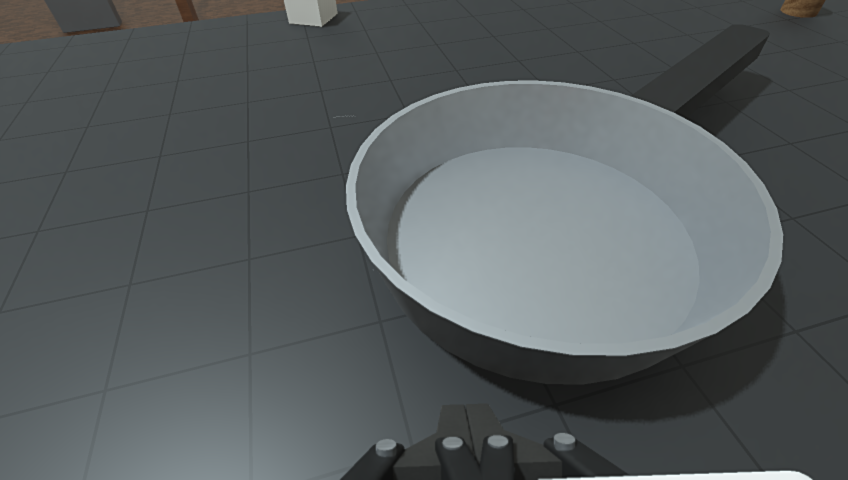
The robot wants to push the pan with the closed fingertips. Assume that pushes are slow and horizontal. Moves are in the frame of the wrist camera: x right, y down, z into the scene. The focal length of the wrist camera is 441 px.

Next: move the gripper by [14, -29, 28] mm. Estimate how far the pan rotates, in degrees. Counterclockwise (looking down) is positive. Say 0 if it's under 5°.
0
